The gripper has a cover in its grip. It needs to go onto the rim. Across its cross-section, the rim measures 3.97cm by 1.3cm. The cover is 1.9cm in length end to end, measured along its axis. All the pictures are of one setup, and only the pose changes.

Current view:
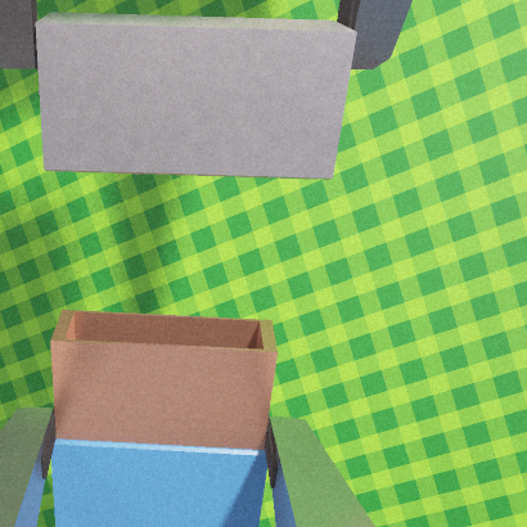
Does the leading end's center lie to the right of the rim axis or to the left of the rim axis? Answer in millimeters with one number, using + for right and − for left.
+2
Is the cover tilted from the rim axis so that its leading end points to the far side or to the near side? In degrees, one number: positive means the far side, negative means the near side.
0
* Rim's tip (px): [165, 329]

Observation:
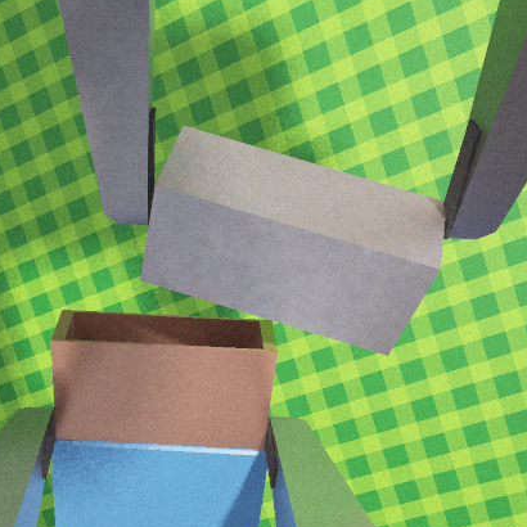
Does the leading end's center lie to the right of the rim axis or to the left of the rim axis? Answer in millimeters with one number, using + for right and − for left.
+18
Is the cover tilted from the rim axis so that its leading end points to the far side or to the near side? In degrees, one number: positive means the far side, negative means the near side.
+20
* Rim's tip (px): [165, 329]
